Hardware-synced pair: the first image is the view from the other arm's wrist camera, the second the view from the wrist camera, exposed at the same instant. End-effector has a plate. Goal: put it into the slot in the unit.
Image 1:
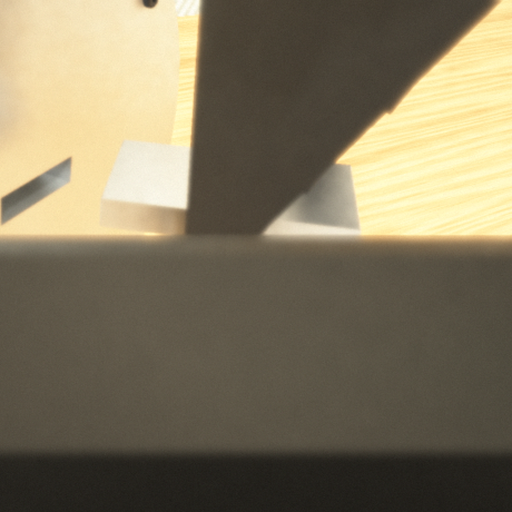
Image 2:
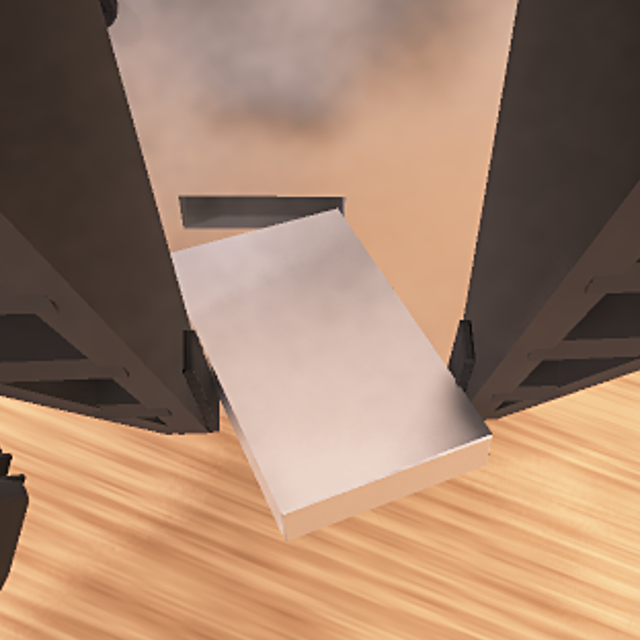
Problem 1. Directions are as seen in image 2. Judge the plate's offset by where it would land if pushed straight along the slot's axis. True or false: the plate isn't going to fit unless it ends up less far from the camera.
False
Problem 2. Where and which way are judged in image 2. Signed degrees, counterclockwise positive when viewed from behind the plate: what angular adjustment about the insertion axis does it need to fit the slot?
-2
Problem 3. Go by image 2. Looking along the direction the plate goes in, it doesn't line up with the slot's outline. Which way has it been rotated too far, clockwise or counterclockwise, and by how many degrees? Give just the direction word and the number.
counterclockwise 2
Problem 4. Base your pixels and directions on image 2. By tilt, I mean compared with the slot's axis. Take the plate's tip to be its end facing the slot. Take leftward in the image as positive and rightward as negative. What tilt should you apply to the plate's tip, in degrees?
-20°
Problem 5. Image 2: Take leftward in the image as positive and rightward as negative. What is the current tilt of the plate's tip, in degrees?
20°
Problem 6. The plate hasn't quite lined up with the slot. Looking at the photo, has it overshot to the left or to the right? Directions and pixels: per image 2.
It has overshot to the left.
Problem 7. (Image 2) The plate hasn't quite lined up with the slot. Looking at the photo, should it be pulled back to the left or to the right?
It should be pulled back to the right.
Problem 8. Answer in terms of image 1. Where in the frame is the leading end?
(112, 180)
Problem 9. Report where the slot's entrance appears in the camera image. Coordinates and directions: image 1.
(37, 189)
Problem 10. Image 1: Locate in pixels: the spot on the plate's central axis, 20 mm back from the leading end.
(234, 195)
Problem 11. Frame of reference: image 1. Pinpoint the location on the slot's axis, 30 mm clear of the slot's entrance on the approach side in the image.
(190, 240)
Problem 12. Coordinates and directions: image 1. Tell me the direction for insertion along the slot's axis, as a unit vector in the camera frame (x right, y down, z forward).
[-0.84, -0.33, 0.43]
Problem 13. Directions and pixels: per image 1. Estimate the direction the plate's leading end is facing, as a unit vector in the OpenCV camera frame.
[-0.98, -0.14, 0.16]
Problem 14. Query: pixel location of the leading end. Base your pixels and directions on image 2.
(253, 247)
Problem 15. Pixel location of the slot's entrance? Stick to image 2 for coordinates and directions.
(263, 212)
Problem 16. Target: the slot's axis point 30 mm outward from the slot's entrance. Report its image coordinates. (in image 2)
(261, 376)
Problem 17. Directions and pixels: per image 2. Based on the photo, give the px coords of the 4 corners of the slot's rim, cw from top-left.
(178, 195), (345, 197), (344, 229), (183, 228)
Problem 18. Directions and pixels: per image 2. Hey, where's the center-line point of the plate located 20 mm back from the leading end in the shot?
(317, 359)
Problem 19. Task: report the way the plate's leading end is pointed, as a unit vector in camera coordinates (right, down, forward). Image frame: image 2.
[-0.43, -0.73, 0.53]
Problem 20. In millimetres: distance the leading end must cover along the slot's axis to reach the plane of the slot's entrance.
15 mm
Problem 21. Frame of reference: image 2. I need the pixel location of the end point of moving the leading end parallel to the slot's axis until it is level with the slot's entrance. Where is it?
(255, 171)
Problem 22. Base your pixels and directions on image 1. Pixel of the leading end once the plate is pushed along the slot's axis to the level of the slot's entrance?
(36, 156)
